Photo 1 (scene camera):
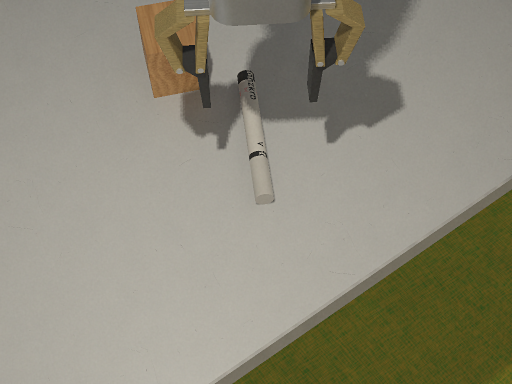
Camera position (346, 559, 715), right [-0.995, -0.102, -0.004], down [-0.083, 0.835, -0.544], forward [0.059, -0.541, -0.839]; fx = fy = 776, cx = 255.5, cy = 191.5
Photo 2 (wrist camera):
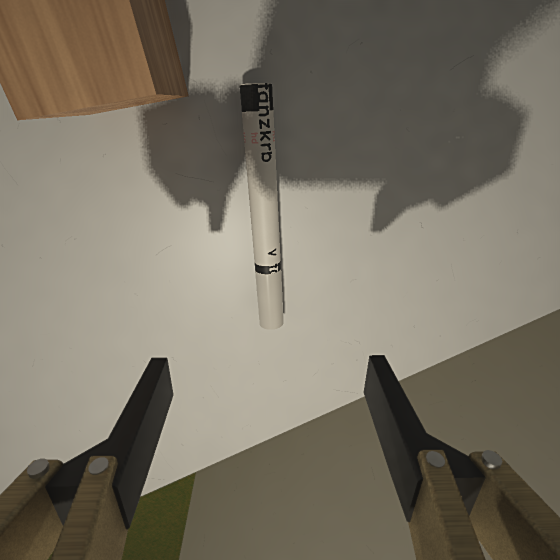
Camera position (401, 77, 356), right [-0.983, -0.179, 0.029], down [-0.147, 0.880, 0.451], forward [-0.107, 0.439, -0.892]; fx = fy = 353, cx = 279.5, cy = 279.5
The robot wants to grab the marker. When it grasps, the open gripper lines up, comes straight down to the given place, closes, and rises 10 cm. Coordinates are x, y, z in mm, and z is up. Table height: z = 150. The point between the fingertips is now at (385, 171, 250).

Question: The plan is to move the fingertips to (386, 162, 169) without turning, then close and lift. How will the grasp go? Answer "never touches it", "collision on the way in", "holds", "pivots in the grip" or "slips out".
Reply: never touches it

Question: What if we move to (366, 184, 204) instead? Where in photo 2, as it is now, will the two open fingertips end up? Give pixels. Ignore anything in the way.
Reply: (228, 338) and (372, 337)

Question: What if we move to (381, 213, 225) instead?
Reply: (187, 406) and (338, 404)

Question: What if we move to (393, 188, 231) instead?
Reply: (163, 373) and (330, 371)

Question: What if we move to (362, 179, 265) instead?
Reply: (225, 429) and (429, 425)

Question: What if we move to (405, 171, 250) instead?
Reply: (117, 370) and (316, 368)

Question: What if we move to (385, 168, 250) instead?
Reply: (171, 370) and (368, 368)

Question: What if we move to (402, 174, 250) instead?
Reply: (125, 378) and (322, 376)
